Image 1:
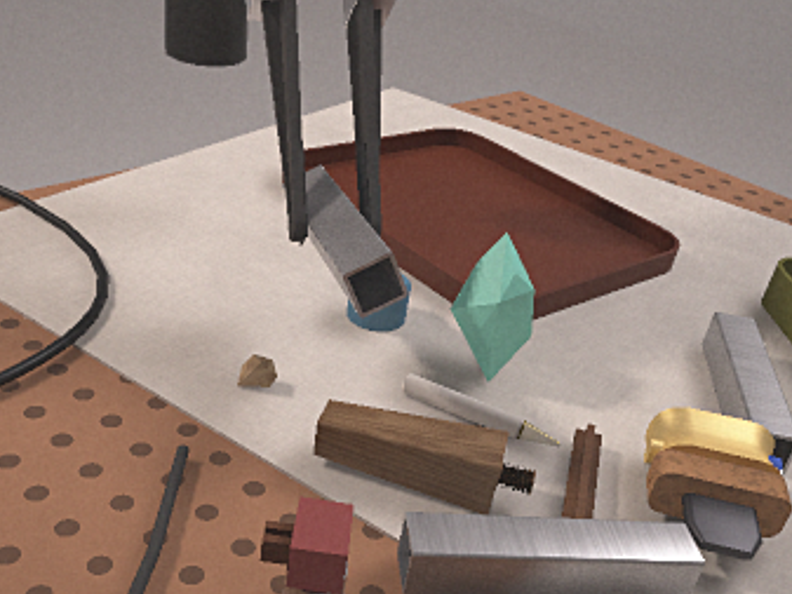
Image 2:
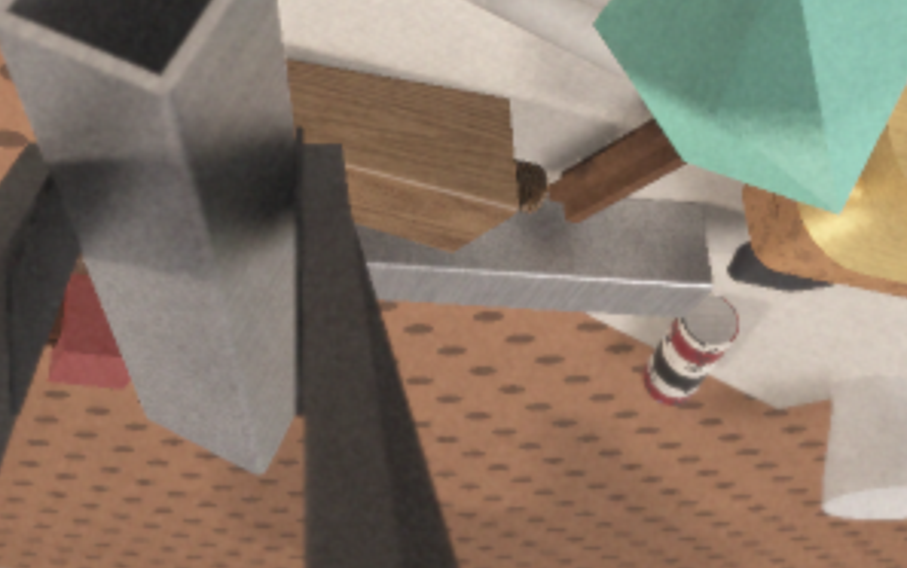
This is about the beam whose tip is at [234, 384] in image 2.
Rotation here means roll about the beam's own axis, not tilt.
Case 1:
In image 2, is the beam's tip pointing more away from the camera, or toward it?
Away

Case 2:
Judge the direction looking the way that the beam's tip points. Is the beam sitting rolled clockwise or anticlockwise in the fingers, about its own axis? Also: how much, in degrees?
Clockwise, 27°

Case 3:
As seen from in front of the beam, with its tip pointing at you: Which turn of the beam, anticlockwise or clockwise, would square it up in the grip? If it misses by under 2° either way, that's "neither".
Clockwise
